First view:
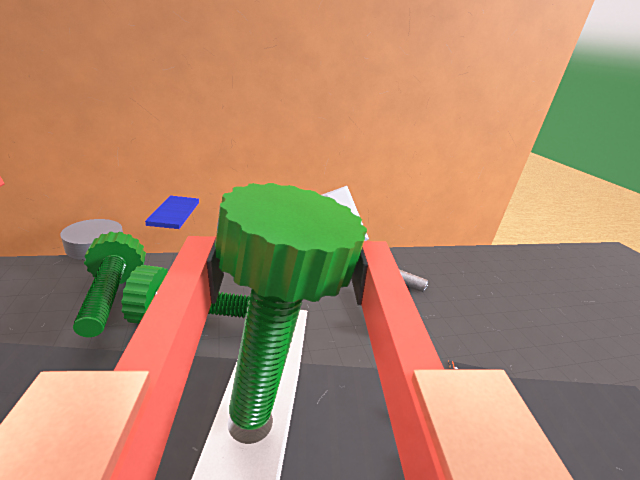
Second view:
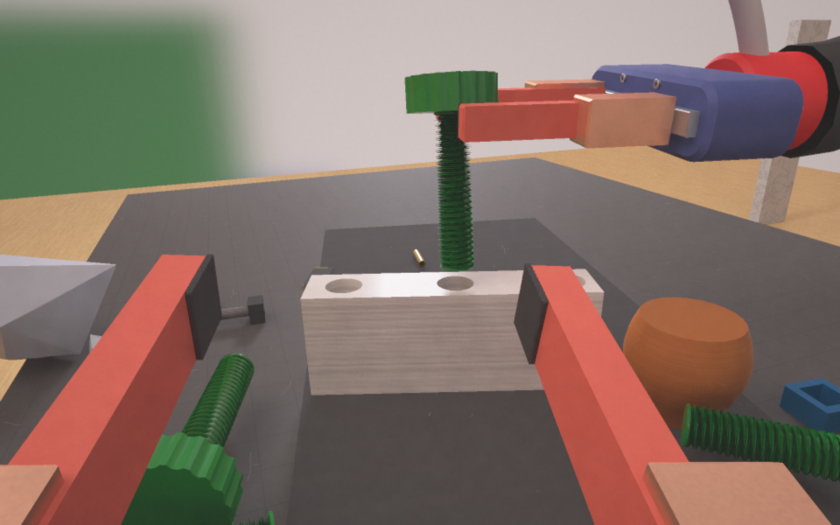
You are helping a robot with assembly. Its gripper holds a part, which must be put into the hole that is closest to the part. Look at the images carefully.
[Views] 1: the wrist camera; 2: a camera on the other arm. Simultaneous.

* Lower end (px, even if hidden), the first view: (250, 410)
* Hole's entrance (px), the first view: (250, 421)
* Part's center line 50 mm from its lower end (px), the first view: (268, 330)
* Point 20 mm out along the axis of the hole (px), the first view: (251, 394)
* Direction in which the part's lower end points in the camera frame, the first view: [-0.24, 0.86, 0.46]
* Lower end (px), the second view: (456, 267)
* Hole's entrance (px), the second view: (455, 283)
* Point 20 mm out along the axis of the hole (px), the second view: (455, 250)
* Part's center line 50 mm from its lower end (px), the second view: (454, 178)
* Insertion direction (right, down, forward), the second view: [0.02, 0.93, 0.36]
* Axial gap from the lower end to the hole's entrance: 10 mm
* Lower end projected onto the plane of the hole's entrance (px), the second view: (456, 283)
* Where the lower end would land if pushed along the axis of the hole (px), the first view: (249, 423)

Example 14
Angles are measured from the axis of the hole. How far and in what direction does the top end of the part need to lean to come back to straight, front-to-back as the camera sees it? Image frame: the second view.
6° toward the camera

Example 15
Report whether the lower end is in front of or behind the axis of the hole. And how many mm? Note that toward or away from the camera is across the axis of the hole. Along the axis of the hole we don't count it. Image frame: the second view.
0 mm

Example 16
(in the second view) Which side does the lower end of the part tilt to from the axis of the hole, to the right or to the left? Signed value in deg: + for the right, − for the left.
2

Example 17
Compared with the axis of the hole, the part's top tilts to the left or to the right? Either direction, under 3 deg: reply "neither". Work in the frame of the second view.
neither

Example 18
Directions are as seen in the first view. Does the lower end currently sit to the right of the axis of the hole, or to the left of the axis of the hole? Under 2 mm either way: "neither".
neither

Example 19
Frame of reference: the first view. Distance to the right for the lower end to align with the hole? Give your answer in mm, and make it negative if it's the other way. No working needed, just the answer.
0
